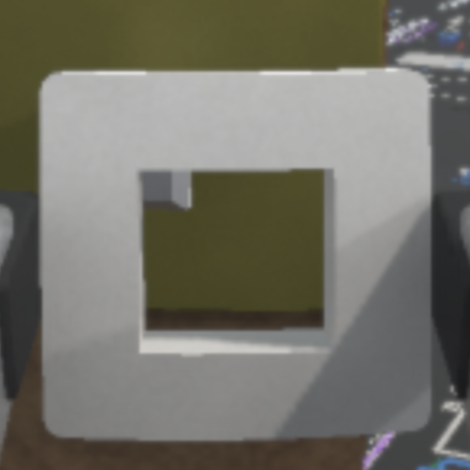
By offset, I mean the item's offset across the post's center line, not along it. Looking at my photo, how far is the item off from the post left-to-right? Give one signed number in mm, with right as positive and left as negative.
+9 mm

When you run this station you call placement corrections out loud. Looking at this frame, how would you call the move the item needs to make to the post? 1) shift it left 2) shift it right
1

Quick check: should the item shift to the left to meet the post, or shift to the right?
It should shift to the left.

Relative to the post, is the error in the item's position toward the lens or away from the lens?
Toward the lens

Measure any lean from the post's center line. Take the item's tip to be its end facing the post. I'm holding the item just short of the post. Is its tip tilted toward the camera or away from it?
Away from the camera.

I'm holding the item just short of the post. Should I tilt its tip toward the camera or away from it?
Toward the camera.

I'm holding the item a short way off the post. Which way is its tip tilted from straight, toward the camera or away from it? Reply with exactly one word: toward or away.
away
